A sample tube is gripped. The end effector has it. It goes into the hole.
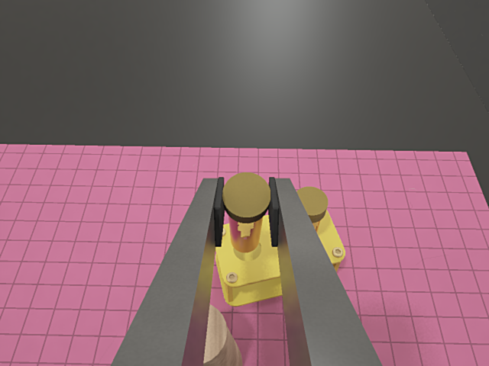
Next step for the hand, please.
Swing the sample tube's top 14 degrees away from the viewer, pivoting on its tip. Move the sample tube 1.4 mm to the right and 7.0 mm away from the viewer. Then slide it straight in.
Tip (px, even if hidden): (244, 239)
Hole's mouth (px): (247, 248)
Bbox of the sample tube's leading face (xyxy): [232, 226, 257, 251]
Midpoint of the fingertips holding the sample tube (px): (246, 194)
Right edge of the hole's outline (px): (261, 248)
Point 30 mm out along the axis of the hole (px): (247, 222)
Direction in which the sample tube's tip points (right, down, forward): [-0.01, 0.38, 0.92]
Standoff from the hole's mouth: 24.4 mm
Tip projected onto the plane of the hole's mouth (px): (244, 258)
